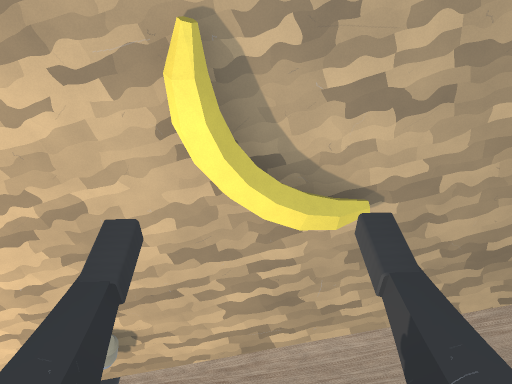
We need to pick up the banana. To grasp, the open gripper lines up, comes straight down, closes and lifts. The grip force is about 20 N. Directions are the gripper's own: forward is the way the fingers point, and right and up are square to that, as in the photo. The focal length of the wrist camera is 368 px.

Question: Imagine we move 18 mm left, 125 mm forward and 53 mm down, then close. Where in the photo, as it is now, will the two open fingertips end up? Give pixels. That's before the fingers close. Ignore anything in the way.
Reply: (171, 157) and (268, 155)

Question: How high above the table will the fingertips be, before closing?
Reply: 16 mm

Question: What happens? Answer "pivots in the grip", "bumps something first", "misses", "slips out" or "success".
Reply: slips out
